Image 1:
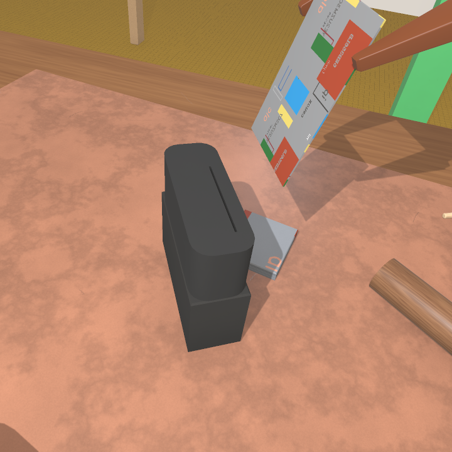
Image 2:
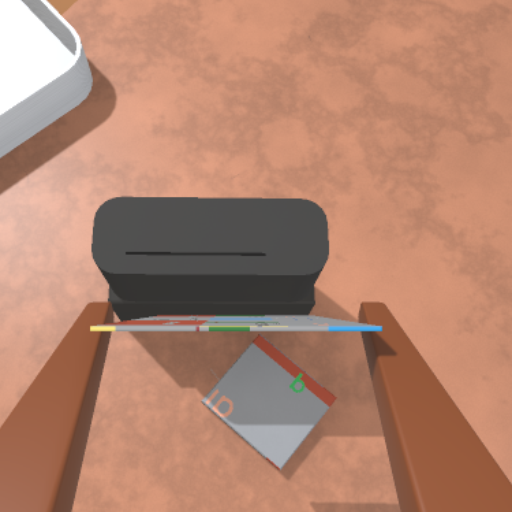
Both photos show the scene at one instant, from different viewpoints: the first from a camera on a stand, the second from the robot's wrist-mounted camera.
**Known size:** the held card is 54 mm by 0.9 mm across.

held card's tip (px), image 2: x=236, y=316
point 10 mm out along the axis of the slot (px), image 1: x=223, y=182
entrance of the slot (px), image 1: x=221, y=196

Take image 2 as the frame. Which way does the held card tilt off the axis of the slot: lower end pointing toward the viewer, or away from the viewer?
away

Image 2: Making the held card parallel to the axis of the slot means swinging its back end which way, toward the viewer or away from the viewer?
away
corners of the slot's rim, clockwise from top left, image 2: x=128, y=251, x=263, y=252, x=263, y=255, x=128, y=254

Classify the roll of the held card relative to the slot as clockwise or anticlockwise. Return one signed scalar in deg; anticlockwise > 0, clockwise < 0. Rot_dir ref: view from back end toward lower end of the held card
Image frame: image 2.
0
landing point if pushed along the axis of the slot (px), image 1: x=262, y=174
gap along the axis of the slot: 13.4 mm
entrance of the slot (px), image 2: x=195, y=253
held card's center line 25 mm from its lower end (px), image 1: x=286, y=117
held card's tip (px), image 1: x=266, y=155
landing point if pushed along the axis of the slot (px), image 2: x=235, y=326
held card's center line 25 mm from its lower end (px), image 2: x=236, y=319

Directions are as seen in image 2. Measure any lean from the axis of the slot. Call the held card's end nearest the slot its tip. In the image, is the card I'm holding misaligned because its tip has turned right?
Yes

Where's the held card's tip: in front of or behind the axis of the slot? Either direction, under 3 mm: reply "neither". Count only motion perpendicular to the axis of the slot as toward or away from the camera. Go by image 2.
in front
